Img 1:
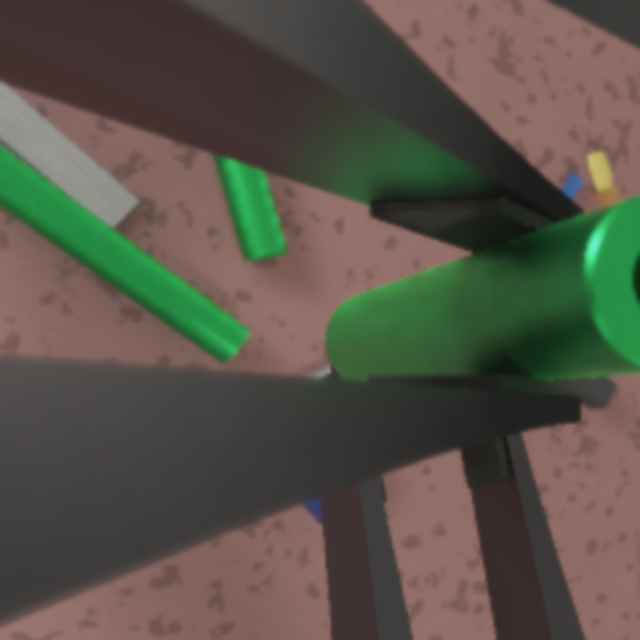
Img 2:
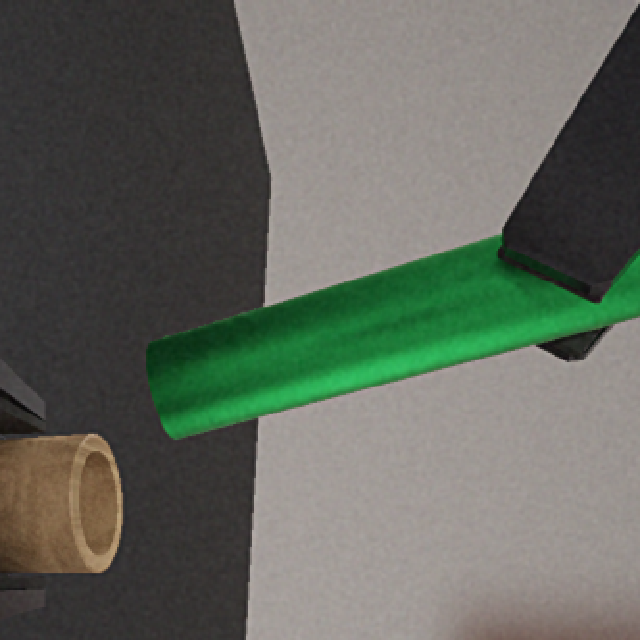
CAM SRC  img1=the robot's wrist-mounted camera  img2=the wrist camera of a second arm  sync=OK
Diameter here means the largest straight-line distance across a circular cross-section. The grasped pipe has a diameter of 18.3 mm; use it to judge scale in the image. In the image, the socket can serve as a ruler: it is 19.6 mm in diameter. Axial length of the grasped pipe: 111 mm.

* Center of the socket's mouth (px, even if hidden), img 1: (447, 355)
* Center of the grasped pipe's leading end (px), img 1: (375, 341)
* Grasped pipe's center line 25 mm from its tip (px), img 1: (415, 333)
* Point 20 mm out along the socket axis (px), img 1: (498, 346)
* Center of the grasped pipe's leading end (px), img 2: (164, 390)
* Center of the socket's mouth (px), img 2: (99, 503)
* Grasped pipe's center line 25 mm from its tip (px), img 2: (296, 353)
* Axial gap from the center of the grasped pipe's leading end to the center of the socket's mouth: 11.7 mm
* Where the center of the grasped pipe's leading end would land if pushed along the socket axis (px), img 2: (106, 395)
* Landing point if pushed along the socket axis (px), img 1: (348, 347)

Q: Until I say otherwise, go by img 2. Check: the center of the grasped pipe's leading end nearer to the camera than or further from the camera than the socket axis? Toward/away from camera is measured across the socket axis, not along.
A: Further

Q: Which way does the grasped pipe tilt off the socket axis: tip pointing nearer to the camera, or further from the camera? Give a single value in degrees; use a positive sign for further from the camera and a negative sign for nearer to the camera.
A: 0

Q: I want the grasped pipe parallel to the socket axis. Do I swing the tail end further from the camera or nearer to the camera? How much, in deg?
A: 0°

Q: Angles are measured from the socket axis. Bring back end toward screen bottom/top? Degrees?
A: Toward screen bottom, 11°

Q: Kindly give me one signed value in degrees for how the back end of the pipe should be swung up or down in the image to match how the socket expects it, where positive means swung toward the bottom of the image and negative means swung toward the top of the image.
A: +11°

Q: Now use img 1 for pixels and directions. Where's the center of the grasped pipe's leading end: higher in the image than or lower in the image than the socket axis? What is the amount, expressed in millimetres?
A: Higher, 5.7 mm

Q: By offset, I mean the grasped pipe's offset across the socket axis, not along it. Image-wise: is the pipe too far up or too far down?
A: Too far up
